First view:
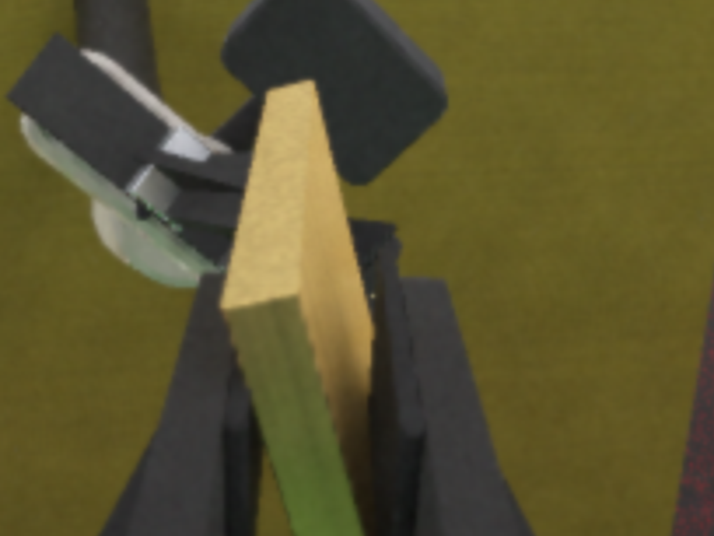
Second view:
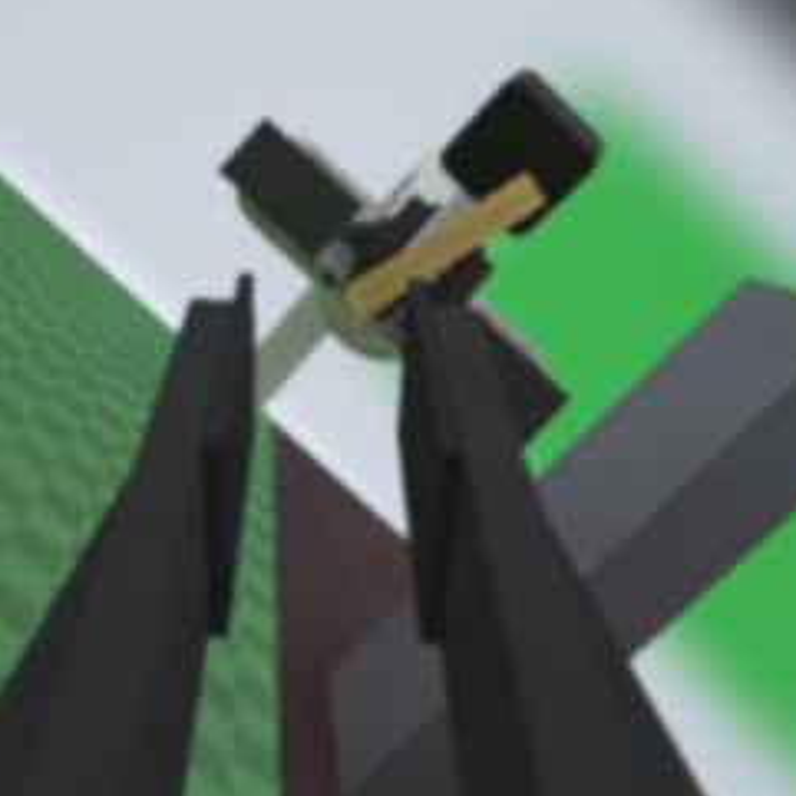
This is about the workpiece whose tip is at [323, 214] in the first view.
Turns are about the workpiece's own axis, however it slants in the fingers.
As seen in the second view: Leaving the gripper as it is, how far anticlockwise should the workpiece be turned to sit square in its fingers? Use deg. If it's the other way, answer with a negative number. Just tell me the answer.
15

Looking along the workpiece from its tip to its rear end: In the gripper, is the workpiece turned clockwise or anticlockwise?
Clockwise

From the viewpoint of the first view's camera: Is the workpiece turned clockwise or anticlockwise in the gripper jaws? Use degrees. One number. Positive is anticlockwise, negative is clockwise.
15
